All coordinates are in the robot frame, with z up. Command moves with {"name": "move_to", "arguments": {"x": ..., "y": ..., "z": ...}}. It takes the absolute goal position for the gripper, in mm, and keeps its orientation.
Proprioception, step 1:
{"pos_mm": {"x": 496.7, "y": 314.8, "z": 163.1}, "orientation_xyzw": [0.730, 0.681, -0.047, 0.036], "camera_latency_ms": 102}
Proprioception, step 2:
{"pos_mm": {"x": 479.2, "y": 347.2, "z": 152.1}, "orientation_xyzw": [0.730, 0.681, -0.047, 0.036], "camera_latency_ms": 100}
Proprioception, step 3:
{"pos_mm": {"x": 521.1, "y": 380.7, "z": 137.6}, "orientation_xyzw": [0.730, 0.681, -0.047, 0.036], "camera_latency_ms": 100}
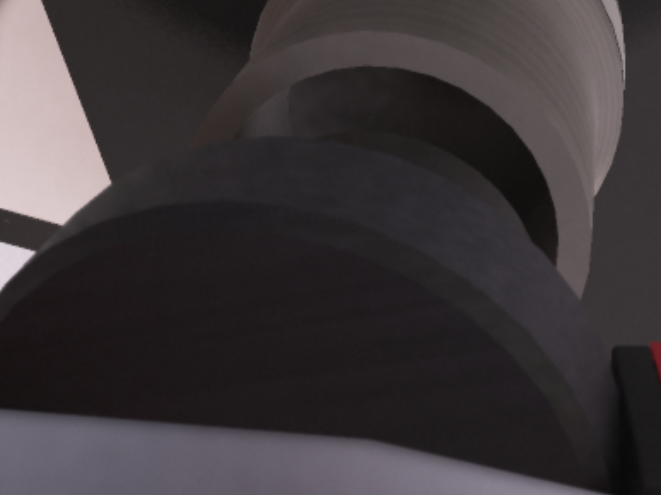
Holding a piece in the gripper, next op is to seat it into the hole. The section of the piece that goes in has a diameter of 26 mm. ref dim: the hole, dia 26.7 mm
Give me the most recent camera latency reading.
100 ms
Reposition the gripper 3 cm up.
{"name": "move_to", "arguments": {"x": 521.1, "y": 380.7, "z": 167.6}}
